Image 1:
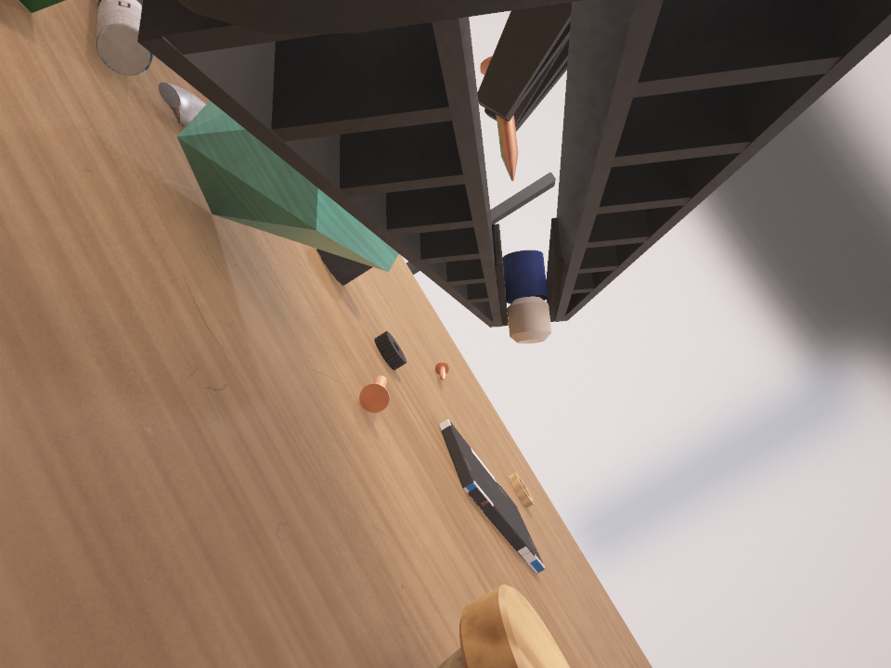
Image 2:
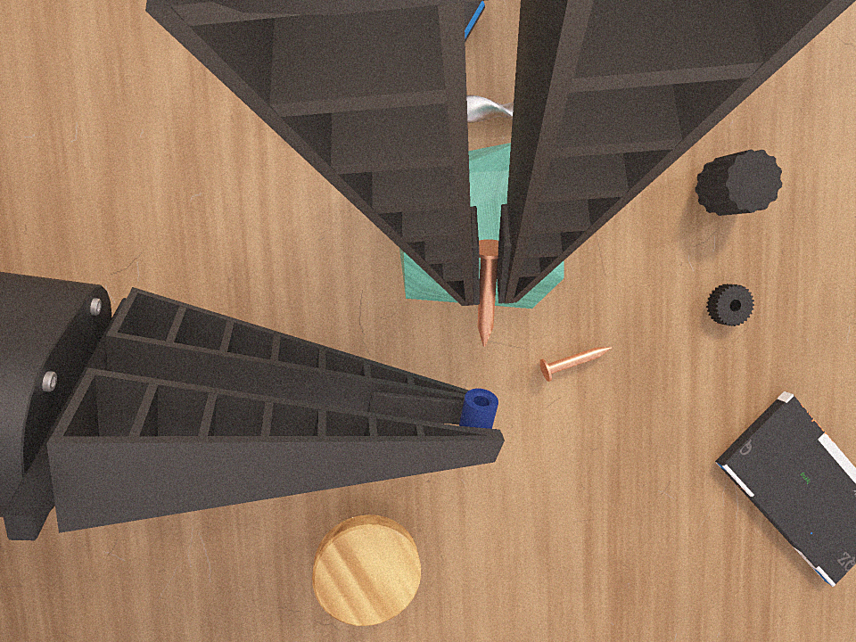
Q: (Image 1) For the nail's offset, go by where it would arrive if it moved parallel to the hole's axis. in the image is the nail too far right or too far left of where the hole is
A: too far left
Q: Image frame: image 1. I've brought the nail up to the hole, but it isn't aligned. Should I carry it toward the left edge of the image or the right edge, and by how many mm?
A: The right edge, 0.7 mm
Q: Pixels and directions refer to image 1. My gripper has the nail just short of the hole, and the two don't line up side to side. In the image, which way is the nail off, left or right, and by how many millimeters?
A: Left, 0.7 mm
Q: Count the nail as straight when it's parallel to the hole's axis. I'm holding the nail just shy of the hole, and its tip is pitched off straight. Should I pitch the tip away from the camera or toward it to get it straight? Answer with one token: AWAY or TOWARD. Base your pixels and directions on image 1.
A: TOWARD
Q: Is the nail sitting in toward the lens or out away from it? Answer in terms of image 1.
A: in
